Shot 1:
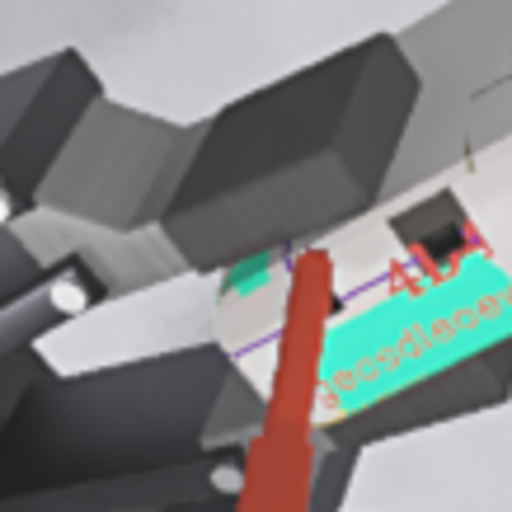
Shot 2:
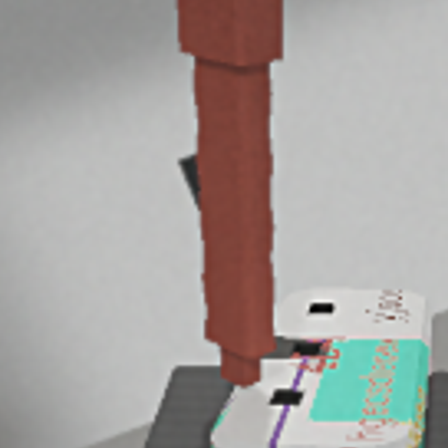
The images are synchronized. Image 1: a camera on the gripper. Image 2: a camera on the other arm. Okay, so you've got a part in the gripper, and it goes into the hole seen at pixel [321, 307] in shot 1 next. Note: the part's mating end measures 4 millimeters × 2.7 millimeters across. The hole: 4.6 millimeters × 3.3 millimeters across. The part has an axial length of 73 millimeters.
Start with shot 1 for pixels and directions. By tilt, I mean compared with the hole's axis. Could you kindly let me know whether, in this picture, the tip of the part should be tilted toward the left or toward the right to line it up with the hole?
The tip should be tilted toward the left.
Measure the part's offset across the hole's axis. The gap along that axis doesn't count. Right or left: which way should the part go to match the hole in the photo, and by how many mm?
Right, 1.2 mm
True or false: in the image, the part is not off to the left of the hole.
False
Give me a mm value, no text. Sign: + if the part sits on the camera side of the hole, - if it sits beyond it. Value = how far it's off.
6.5
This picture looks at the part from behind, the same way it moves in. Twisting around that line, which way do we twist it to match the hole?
Clockwise.
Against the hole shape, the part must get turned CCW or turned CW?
CW
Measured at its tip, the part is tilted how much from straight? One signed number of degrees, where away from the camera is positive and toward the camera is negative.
-4°
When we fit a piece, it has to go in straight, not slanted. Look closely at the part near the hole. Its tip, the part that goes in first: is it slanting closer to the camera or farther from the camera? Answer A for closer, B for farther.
A
